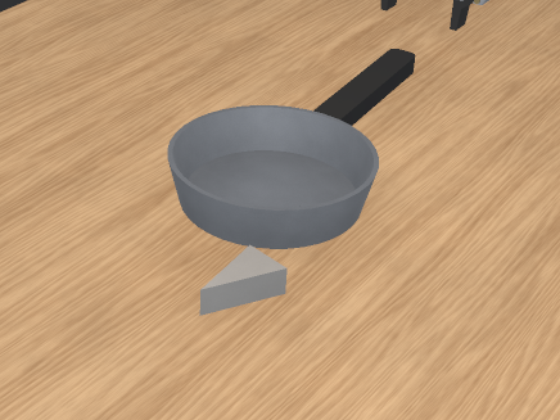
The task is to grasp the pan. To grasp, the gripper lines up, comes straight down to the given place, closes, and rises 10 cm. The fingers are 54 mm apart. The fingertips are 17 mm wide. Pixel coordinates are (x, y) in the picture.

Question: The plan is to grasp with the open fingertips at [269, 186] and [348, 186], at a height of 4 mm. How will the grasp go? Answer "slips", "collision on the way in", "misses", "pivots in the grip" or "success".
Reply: collision on the way in
